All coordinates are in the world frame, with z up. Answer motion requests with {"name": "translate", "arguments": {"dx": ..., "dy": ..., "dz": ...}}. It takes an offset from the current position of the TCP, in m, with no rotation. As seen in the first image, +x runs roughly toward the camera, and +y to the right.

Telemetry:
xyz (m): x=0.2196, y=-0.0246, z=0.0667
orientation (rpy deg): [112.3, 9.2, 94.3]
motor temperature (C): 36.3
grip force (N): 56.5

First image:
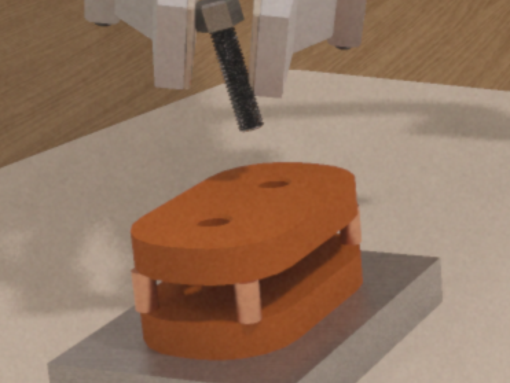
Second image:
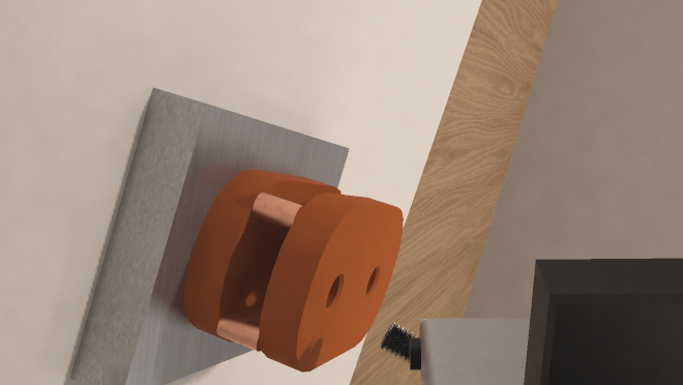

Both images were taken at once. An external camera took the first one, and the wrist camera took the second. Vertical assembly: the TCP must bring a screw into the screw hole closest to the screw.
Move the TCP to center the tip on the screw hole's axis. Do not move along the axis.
{"name": "translate", "arguments": {"dx": 0.0016, "dy": 0.0038, "dz": 0.0000}}

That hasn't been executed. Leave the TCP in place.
{"name": "translate", "arguments": {"dx": 0.0000, "dy": 0.0000, "dz": 0.0000}}
